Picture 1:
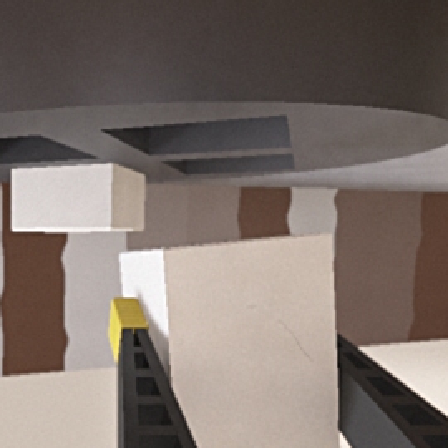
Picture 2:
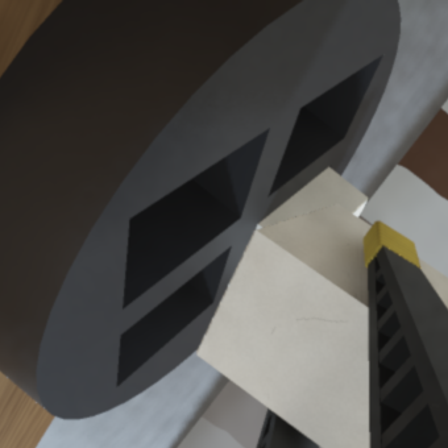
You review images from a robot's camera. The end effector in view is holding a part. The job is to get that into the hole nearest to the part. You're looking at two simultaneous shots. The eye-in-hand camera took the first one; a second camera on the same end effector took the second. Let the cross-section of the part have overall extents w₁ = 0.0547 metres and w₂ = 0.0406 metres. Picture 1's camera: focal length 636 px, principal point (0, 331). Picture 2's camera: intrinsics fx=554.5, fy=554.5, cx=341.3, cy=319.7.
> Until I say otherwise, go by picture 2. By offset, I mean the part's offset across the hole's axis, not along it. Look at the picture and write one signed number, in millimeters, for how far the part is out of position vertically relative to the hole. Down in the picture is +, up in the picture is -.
-1.9 mm
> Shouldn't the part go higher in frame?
No
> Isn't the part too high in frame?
Yes
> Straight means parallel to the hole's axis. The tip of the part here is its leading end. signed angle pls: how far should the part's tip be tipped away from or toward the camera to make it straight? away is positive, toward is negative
-5°
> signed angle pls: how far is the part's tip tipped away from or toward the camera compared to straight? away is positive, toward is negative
+5°
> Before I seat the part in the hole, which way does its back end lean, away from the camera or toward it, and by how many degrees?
Toward the camera, by 5 degrees.
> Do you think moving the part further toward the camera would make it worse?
Yes
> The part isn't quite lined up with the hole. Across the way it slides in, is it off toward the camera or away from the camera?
toward
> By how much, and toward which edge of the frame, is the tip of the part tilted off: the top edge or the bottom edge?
4° toward the bottom edge
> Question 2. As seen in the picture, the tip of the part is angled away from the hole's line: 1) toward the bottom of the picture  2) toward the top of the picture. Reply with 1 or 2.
1
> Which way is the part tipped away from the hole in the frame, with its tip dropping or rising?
dropping
